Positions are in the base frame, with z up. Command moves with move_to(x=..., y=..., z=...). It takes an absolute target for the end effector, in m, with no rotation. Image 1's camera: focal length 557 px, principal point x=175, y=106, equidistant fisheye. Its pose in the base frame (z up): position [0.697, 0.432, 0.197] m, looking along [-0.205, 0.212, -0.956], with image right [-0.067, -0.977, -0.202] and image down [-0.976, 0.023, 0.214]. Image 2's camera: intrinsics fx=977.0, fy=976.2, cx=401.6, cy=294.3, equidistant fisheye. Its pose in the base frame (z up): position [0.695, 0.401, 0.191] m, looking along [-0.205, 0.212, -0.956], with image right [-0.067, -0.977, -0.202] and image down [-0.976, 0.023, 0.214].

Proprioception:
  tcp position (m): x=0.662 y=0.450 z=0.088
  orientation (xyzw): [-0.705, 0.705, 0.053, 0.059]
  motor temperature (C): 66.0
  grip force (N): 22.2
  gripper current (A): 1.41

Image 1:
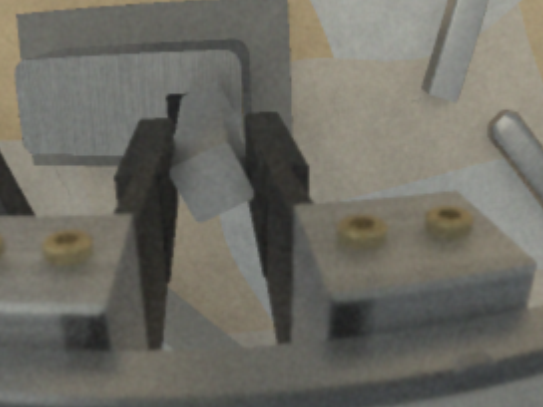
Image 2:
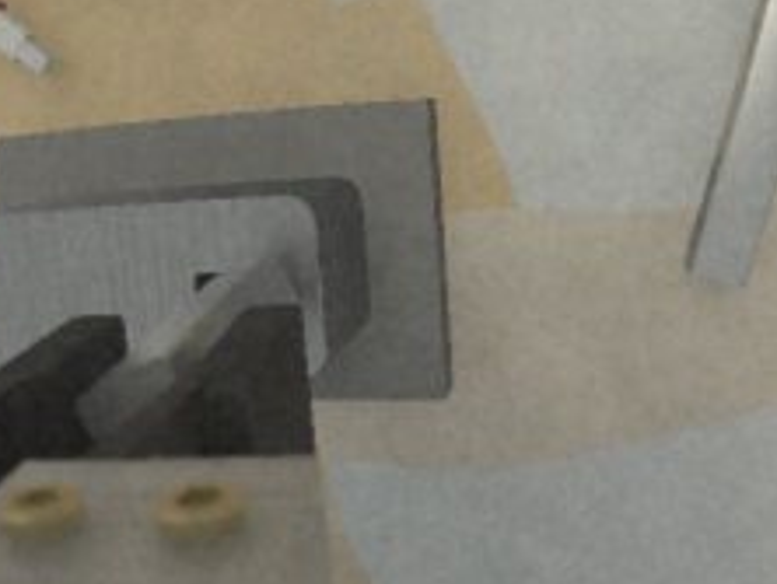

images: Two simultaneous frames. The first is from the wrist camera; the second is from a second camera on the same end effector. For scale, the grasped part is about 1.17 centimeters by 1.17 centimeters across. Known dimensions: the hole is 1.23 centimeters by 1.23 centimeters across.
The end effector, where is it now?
x=0.662 y=0.450 z=0.088

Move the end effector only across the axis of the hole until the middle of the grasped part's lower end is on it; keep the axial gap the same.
move_to(x=0.659, y=0.457, z=0.088)

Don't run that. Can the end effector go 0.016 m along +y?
move_to(x=0.662, y=0.466, z=0.088)
